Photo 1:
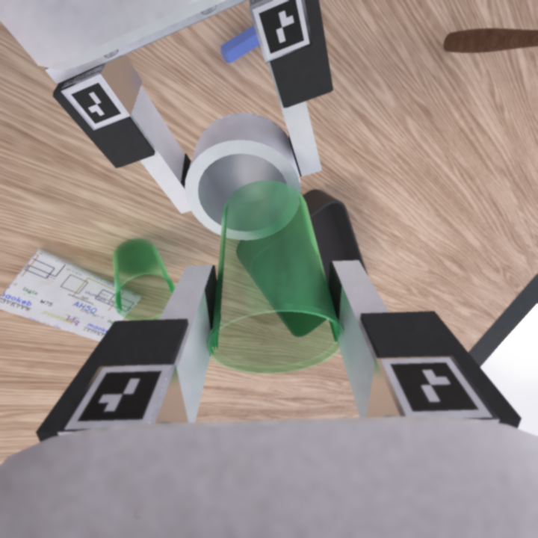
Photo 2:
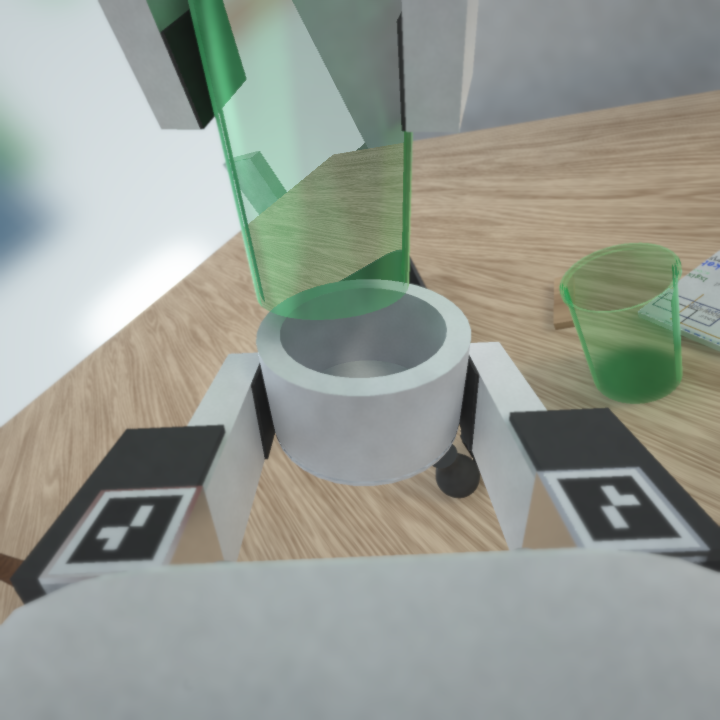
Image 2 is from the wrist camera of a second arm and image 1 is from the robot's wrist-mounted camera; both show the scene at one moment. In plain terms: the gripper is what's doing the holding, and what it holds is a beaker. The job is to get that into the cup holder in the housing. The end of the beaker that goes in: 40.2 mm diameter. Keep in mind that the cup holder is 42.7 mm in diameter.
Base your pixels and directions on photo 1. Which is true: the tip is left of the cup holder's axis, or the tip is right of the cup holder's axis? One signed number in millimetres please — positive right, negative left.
10.5
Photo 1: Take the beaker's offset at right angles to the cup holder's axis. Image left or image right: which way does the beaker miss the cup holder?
Image right
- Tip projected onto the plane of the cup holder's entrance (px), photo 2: [334, 308]
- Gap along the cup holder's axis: 6.9 mm
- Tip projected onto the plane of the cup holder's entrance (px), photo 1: [265, 207]
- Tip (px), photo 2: [332, 286]
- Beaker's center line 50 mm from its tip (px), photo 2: [310, 58]
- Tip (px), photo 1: [265, 216]
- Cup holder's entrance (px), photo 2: [363, 326]
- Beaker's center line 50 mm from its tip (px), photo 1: [273, 304]
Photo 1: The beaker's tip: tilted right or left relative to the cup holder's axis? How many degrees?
Left, 3°
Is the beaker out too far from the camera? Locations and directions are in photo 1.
Yes
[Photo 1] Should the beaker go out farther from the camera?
No
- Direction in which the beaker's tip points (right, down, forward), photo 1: [-0.07, -0.77, 0.64]
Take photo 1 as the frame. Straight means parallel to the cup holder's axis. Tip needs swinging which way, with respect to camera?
Away from the camera.
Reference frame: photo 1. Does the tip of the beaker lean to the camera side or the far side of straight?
It leans to the camera side, by 4°.
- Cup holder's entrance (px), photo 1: [243, 196]
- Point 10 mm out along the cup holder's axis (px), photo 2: [361, 291]
